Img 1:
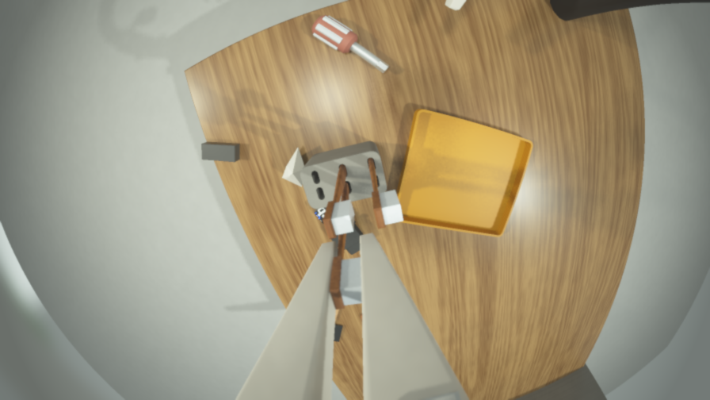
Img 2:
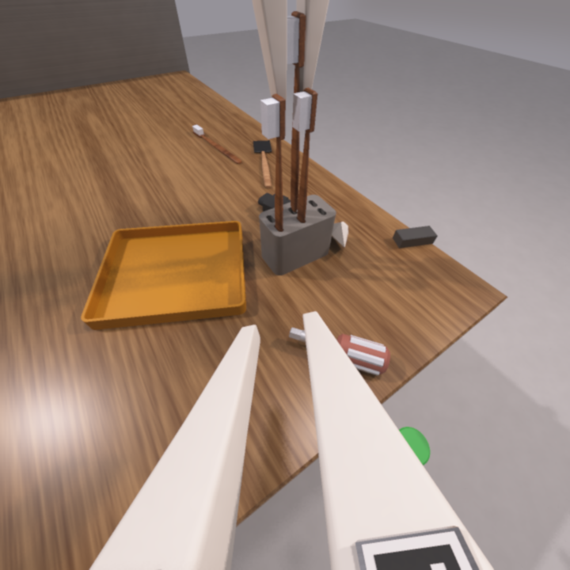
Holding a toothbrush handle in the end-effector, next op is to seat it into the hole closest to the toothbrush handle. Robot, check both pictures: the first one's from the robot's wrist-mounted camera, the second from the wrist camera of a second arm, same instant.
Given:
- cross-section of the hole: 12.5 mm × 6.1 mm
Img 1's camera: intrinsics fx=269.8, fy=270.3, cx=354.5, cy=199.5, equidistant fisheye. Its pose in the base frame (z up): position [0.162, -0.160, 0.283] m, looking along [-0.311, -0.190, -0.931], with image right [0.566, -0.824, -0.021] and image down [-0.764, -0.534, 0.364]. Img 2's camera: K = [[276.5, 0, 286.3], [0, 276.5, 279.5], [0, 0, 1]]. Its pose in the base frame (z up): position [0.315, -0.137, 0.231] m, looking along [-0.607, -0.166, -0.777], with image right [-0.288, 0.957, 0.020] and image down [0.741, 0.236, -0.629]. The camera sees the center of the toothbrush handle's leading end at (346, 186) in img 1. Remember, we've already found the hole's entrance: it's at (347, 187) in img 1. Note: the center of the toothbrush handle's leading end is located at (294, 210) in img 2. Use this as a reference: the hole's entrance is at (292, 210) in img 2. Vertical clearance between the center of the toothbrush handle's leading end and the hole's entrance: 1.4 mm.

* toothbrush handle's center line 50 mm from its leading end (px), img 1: (344, 208)
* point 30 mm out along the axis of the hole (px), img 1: (345, 199)
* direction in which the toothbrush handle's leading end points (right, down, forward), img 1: [0.00, -0.36, 0.93]
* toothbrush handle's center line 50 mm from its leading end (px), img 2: (295, 163)
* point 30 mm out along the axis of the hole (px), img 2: (293, 184)
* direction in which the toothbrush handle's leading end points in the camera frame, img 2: [0.00, 0.62, 0.79]
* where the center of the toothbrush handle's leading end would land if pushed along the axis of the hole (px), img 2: (294, 211)
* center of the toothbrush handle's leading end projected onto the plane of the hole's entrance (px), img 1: (346, 186)
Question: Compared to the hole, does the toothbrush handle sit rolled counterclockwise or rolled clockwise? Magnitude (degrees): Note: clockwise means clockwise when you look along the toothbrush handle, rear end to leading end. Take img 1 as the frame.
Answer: clockwise, 4°
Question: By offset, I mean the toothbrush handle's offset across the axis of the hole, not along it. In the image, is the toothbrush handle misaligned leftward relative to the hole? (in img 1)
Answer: Yes
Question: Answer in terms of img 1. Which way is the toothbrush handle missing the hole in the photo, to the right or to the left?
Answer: It's missing it to the left.
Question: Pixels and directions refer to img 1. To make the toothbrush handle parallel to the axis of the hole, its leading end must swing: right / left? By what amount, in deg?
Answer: right, 1°
